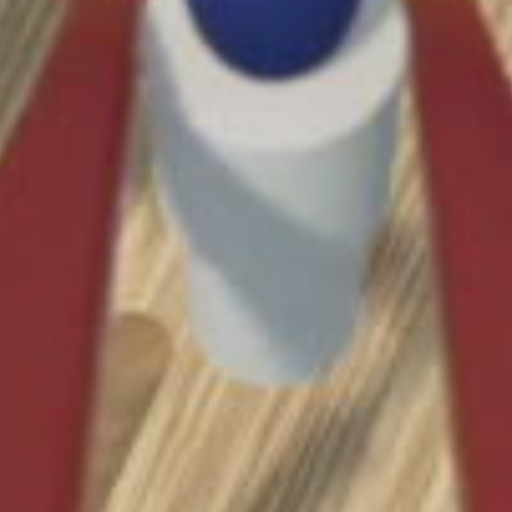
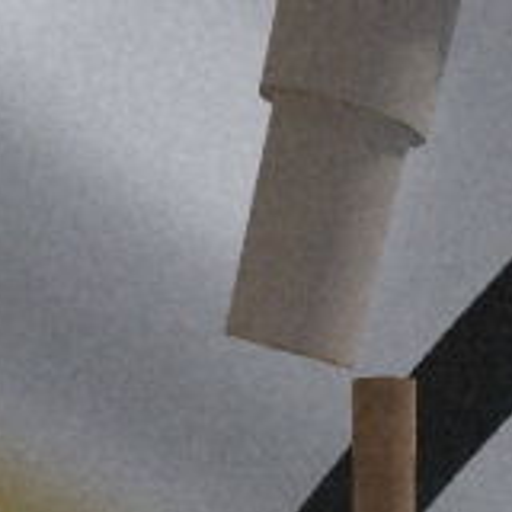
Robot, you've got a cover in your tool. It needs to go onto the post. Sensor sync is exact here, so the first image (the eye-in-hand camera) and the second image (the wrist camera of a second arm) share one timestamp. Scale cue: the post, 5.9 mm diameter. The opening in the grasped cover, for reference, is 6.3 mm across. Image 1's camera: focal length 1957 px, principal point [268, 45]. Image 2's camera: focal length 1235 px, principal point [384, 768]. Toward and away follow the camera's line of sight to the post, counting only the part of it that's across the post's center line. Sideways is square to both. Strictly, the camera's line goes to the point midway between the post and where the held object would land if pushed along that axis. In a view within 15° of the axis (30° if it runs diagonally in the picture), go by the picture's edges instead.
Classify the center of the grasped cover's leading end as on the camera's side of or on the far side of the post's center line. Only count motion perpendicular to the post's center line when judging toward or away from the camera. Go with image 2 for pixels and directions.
Far side
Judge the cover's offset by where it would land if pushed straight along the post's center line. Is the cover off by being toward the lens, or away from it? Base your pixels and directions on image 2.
Away from the lens, 4.9 mm.
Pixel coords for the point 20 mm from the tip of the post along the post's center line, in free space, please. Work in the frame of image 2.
[384, 148]
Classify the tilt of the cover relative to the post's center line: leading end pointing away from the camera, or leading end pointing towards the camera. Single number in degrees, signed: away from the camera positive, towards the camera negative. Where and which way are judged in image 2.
6
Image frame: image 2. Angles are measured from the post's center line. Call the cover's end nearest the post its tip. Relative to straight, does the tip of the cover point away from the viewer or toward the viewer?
away
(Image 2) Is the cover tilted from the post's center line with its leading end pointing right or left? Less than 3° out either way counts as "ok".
Left
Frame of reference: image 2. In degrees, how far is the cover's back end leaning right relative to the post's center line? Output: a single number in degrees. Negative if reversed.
14
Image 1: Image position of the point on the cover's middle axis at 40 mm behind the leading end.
[272, 17]
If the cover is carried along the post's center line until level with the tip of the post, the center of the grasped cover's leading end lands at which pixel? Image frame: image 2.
[290, 385]
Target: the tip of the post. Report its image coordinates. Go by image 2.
[384, 380]
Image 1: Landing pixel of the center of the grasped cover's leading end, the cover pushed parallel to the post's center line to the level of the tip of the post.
[262, 330]
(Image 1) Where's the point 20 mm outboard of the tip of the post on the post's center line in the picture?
[196, 201]
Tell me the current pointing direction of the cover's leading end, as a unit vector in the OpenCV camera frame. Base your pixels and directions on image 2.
[-0.25, 0.93, 0.28]
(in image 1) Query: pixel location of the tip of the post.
[136, 345]
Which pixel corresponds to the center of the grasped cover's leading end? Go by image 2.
[289, 352]
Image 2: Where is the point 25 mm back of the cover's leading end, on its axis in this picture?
[353, 70]
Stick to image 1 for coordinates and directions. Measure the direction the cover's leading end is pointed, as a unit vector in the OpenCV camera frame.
[0.00, 0.55, 0.84]
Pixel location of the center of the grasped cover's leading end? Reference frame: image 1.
[272, 310]
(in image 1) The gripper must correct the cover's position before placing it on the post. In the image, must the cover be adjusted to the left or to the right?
To the left
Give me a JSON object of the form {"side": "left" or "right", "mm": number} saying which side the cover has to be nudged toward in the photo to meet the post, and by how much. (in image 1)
{"side": "left", "mm": 8.2}
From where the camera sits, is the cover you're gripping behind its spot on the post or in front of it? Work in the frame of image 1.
Behind
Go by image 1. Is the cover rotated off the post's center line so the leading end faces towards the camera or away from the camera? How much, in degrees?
Away, 11°
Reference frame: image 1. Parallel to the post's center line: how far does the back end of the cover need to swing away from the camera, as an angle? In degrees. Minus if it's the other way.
11
